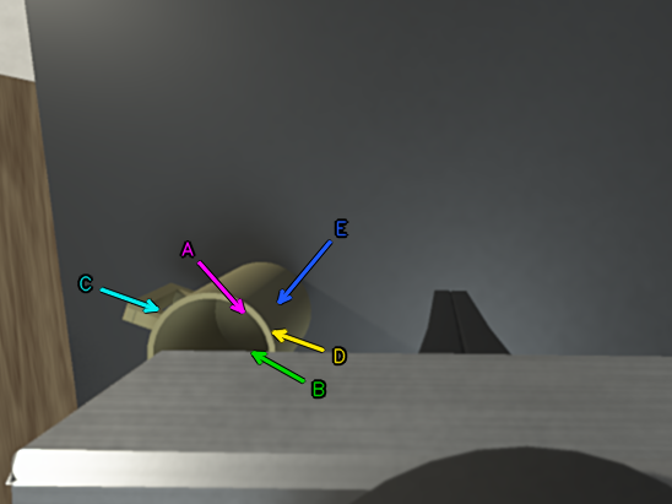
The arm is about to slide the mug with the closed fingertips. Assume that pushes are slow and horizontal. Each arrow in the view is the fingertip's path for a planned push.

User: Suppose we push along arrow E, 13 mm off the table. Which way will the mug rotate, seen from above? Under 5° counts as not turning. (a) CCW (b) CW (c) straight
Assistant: b
